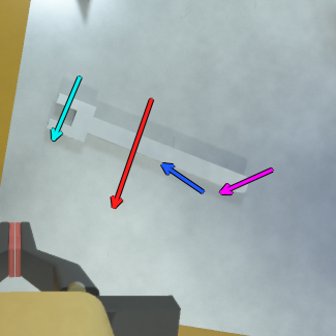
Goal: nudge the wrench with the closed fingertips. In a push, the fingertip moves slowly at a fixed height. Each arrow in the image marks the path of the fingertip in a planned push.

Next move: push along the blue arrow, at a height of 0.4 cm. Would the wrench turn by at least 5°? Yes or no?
No

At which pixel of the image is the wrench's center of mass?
(138, 144)

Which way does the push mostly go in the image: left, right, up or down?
left

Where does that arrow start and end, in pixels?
From (202, 191) to (163, 165)
